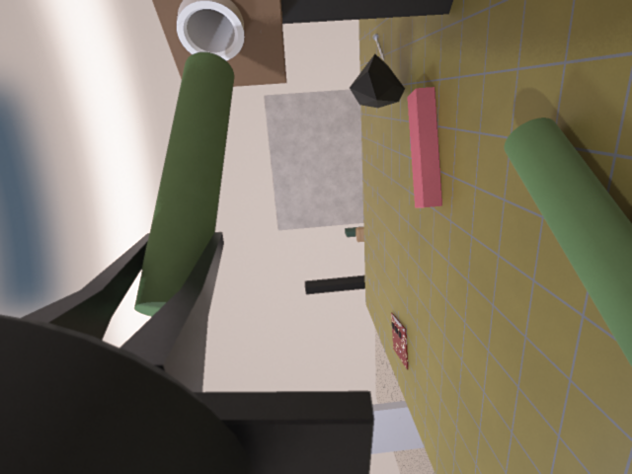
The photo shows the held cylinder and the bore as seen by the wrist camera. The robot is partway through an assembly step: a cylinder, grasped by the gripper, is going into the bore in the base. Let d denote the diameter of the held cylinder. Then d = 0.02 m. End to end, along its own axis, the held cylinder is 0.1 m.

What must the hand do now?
Swing the cylinder's tail end 5 degrees right and 3 degrees toward the camera, pivoting on its leading end. Then slide it straight in.
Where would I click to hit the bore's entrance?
(211, 33)
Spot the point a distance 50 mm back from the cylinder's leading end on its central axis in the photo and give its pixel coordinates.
(193, 172)
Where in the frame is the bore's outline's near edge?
(211, 11)
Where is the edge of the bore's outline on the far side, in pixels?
(210, 54)
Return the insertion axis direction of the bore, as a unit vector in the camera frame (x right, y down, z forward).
[-0.11, -0.88, 0.46]
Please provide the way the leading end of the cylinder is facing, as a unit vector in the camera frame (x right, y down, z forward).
[-0.01, -0.90, 0.44]
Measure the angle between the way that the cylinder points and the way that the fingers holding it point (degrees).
35 degrees
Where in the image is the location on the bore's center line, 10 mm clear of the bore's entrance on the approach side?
(210, 48)
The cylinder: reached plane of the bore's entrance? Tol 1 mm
no
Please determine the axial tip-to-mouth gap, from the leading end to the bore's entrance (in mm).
25.4 mm
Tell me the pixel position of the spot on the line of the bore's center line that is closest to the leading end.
(209, 72)
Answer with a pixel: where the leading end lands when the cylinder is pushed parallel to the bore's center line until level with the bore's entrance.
(211, 33)
